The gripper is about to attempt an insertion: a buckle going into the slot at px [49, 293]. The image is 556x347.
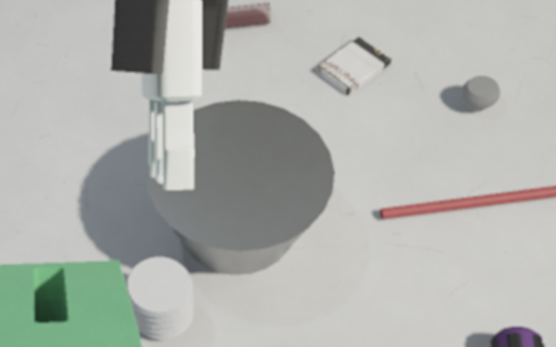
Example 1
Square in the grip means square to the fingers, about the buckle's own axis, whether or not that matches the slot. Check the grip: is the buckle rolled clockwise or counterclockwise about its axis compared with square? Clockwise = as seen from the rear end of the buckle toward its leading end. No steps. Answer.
Counterclockwise
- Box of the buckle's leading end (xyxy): [149, 175, 193, 189]

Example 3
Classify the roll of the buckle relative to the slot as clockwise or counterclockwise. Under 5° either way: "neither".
neither
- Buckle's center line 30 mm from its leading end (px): (168, 48)

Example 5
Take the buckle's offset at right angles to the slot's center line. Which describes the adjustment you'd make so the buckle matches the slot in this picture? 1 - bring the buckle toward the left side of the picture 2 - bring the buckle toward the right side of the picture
1
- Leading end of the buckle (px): (170, 182)
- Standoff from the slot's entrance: 23 mm

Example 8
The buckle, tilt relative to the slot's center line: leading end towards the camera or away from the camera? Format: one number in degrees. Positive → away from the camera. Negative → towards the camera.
-9

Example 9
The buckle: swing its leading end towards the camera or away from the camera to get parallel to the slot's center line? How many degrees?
Away, 9°
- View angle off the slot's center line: 68°
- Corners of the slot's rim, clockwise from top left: (32, 267), (63, 266), (69, 322), (33, 323)

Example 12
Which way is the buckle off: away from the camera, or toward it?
away

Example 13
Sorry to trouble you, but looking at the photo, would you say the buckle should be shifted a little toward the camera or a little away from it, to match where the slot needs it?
toward
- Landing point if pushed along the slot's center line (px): (169, 276)
